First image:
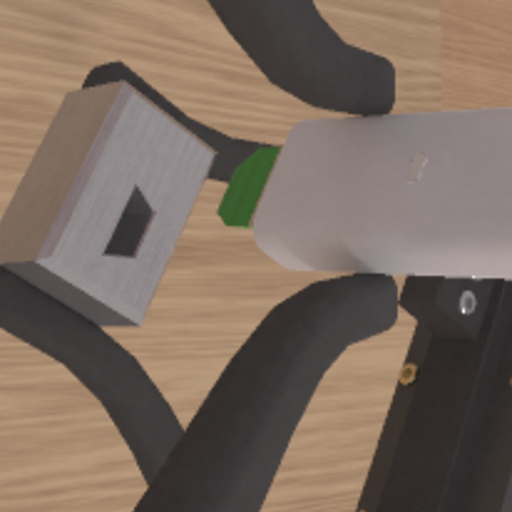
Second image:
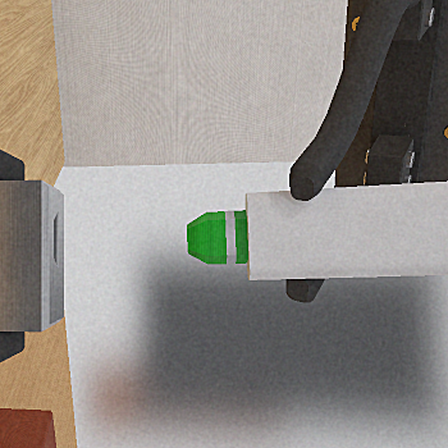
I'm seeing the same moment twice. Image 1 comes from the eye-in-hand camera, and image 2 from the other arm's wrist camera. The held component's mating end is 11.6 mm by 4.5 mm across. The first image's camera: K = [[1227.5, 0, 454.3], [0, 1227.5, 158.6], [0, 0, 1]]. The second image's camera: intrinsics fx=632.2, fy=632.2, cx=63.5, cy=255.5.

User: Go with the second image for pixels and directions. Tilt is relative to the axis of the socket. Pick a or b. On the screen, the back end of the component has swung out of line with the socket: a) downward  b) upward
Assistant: b
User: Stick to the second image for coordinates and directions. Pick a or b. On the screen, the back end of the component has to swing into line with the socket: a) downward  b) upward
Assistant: a
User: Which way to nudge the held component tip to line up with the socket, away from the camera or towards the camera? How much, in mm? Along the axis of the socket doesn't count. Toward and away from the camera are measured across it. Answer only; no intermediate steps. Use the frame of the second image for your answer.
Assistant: 5.4 mm towards
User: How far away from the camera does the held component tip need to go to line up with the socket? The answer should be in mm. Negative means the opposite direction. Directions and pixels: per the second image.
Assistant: -5.4
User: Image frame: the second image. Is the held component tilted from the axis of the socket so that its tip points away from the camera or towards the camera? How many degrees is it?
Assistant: 3° away
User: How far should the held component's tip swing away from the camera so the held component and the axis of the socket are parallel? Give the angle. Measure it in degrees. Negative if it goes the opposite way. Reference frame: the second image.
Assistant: -3
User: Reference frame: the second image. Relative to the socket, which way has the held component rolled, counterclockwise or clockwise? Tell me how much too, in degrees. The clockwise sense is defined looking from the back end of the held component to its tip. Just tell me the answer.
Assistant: 1° counterclockwise
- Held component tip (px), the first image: (232, 195)
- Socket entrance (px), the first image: (133, 226)
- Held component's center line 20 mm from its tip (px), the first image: (343, 194)
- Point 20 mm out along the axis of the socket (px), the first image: (220, 218)
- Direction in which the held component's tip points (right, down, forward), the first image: [-0.79, 0.03, 0.61]
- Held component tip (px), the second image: (187, 239)
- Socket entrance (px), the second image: (56, 239)
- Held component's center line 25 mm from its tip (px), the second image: (308, 234)
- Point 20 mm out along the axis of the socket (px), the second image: (148, 239)
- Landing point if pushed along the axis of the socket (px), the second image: (60, 239)
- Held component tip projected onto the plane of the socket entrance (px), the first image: (105, 208)
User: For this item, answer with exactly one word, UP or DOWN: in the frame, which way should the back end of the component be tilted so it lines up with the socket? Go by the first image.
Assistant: UP
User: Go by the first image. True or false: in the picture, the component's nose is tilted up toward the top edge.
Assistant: True
